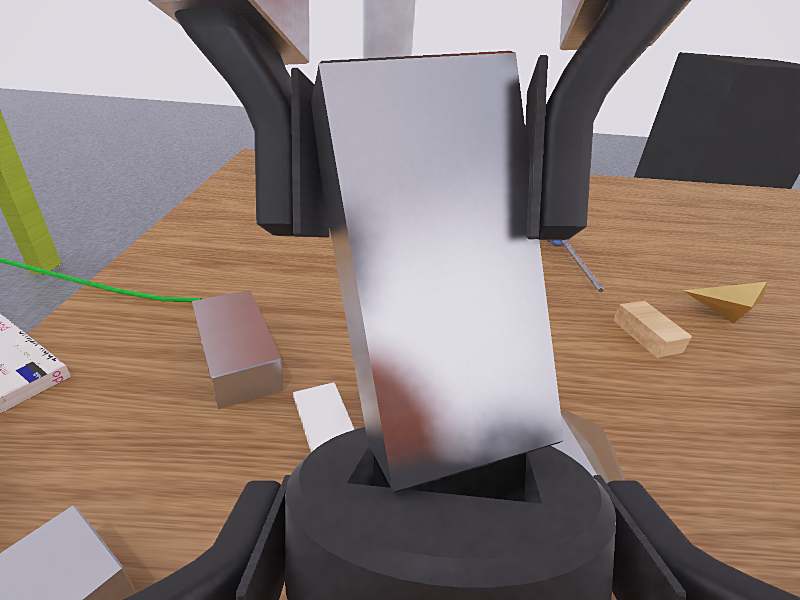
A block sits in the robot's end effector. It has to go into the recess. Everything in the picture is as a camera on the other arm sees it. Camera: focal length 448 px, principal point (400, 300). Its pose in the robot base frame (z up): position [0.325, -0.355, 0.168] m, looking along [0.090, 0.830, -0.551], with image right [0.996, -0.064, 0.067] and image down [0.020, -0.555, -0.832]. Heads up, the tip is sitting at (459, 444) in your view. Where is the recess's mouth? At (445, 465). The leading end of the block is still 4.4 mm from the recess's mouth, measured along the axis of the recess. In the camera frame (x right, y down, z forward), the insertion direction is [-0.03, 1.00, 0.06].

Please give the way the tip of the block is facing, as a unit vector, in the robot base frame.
[0.19, -0.46, -0.87]
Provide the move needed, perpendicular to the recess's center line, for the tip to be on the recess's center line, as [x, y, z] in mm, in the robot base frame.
[-2.5, 0.5, -0.3]
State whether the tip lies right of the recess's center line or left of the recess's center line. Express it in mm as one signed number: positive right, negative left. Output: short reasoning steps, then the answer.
Tip at (459, 444), recess at (445, 465)
Gap along the axis ≈ 4.4 mm
Pushed straight in, it lands at (458, 466)
Its miss has a component of 13.5 px right
Scale that way ≈ 5.18 px/mm
Offset = 13.5 / 5.18 = 2.6 mm
Final answer: 2.6
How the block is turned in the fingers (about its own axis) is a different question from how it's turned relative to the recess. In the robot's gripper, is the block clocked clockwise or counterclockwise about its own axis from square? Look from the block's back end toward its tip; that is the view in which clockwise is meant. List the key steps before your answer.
Across its tip, its midline runs from (382, 466) to (529, 424)
Square in the fingers, that would run from (382, 450) to (541, 438)
So it's rolled about 25° counterclockwise
Final answer: counterclockwise
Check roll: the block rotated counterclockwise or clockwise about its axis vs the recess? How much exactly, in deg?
25° counterclockwise
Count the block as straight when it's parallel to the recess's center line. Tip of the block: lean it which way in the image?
Left
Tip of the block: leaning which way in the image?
Right
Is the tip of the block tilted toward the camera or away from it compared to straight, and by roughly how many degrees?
Away from the camera, 5°
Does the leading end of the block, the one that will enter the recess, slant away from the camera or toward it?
away
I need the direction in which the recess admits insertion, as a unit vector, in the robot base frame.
[0.00, -0.50, -0.87]
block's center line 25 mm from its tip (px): (440, 318)
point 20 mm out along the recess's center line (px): (448, 364)
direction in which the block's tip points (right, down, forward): [0.16, 0.98, 0.12]
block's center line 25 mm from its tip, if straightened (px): (463, 316)
